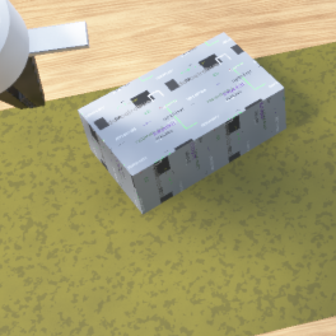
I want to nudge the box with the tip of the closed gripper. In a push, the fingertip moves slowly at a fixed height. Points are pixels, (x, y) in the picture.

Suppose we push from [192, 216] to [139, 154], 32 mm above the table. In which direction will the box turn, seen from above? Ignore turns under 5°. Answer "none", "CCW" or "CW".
CW
